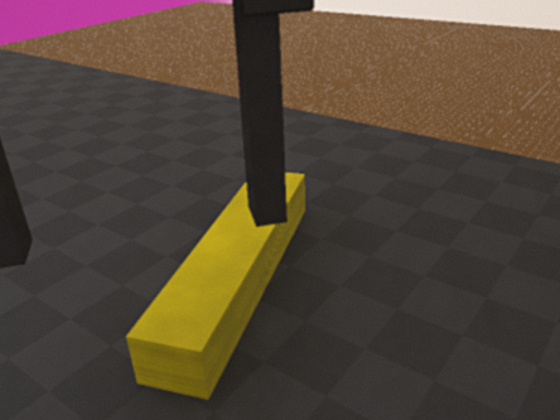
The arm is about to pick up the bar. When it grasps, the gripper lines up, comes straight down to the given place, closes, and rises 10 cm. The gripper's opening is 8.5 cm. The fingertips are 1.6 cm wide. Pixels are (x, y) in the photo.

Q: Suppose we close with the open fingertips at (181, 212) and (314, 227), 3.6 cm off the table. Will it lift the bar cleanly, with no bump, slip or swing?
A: No.
